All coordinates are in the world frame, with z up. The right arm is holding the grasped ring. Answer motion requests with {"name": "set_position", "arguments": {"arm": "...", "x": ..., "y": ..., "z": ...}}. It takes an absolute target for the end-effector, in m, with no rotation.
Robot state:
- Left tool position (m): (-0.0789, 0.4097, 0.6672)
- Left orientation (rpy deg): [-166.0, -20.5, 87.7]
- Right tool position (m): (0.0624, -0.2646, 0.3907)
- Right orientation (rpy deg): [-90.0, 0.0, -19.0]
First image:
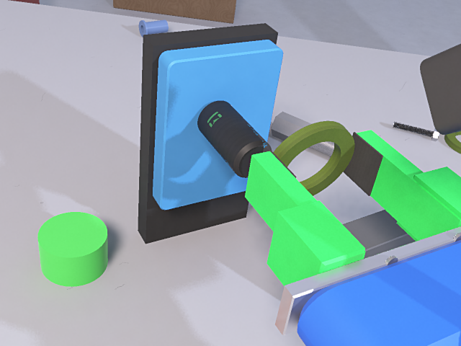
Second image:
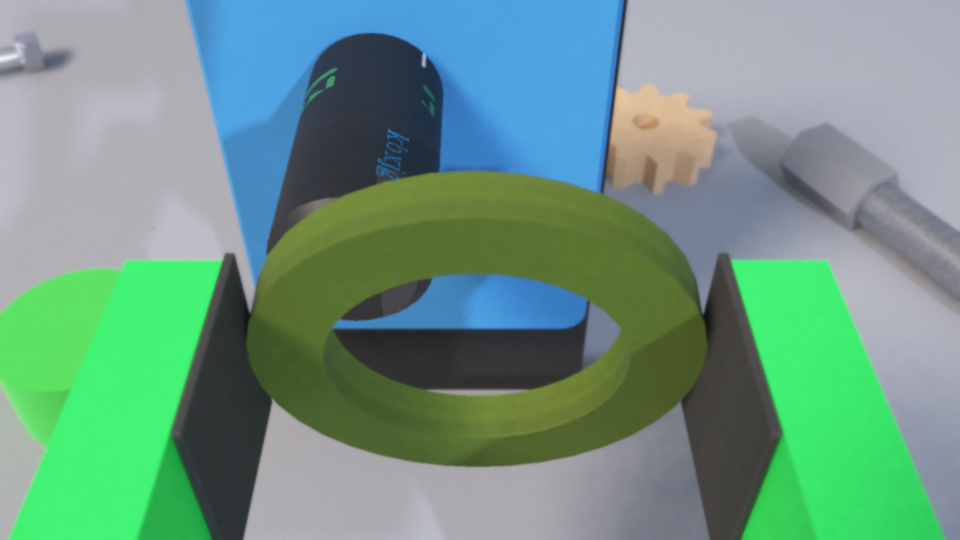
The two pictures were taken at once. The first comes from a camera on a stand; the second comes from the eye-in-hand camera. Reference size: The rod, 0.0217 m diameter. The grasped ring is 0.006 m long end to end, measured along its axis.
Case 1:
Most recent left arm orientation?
[-166.0, -20.5, 87.7]
